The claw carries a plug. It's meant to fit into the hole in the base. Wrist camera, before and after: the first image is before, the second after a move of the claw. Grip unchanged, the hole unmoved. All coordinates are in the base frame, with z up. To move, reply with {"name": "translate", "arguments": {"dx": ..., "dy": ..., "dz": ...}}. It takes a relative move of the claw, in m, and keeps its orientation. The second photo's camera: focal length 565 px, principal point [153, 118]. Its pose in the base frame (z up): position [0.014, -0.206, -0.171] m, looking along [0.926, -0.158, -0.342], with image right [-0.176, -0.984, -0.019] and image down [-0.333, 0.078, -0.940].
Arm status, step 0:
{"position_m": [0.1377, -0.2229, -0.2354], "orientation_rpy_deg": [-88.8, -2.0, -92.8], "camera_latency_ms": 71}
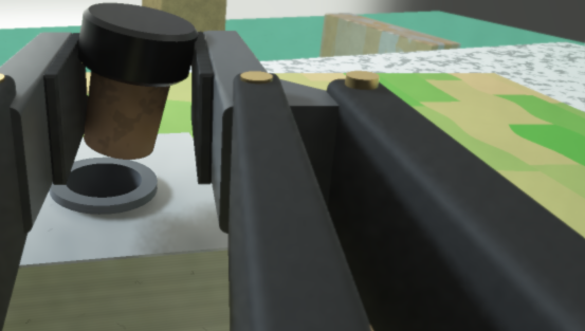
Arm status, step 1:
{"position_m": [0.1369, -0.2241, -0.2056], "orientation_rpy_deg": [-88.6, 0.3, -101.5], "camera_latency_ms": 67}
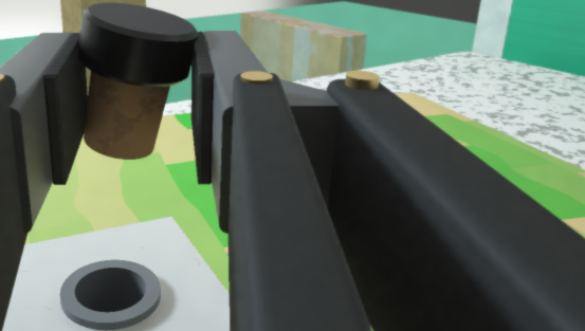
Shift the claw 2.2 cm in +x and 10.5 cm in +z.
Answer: {"name": "translate", "arguments": {"dx": 0.0220, "dy": 0.0000, "dz": 0.1050}}
